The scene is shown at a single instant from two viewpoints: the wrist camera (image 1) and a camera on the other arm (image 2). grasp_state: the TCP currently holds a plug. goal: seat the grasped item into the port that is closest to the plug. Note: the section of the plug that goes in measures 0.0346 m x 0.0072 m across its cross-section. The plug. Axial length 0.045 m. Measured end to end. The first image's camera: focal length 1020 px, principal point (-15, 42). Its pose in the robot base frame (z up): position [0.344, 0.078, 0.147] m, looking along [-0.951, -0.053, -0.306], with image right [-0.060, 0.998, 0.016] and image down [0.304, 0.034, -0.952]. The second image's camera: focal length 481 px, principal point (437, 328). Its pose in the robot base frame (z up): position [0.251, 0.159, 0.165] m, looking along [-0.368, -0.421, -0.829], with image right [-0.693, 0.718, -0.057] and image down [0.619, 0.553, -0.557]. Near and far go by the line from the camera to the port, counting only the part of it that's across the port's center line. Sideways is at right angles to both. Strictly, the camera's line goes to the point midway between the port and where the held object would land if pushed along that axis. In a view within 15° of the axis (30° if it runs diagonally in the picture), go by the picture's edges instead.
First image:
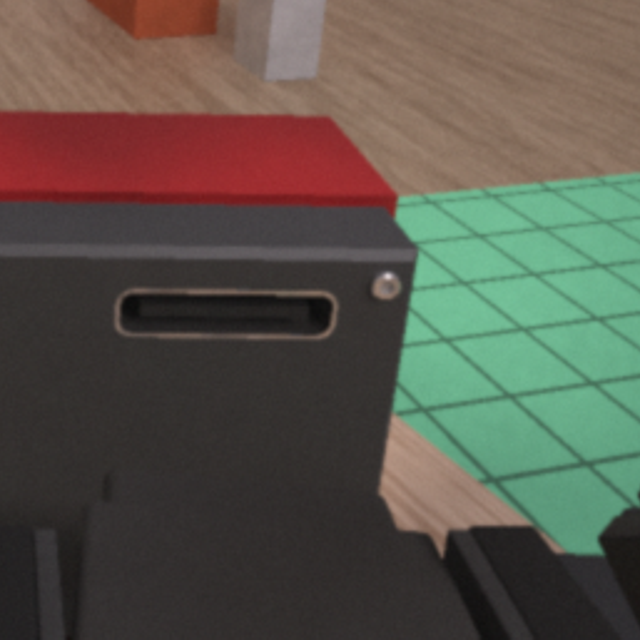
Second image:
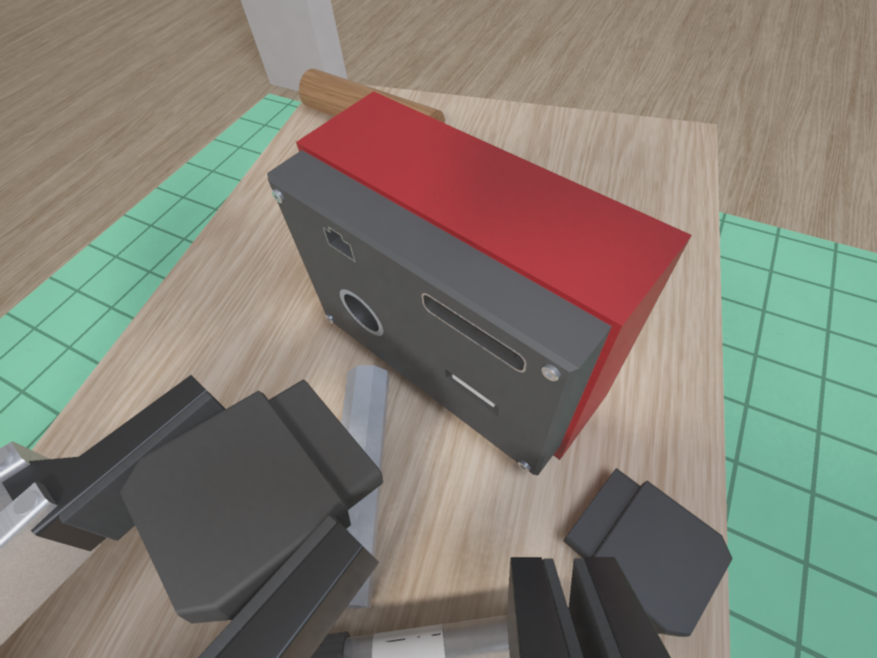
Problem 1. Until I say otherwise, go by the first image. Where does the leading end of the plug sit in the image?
(241, 505)
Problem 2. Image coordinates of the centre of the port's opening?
(225, 314)
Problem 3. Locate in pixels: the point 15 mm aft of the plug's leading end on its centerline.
(256, 585)
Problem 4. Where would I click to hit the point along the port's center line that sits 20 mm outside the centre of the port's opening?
(256, 390)
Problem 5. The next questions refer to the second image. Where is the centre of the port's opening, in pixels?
(471, 331)
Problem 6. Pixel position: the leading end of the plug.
(341, 428)
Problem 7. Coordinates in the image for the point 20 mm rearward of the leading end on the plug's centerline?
(267, 478)
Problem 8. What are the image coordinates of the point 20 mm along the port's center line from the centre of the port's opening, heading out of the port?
(423, 381)
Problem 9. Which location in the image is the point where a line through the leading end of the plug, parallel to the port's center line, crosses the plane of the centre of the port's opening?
(450, 318)
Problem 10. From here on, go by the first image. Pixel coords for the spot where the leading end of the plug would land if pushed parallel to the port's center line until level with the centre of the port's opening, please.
(180, 315)
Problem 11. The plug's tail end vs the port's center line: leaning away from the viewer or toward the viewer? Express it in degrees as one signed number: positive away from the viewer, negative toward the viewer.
-12
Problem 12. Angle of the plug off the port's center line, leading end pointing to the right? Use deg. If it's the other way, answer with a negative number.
4
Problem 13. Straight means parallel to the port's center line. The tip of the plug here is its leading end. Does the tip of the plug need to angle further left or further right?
Further left
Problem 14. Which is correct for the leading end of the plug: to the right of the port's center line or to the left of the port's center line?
Left
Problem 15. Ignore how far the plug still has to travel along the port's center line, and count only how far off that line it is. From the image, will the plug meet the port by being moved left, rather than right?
No
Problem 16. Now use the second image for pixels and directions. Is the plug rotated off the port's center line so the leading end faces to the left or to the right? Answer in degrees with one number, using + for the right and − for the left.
11
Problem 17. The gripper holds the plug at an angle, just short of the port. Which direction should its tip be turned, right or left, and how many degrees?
Left, 11 degrees
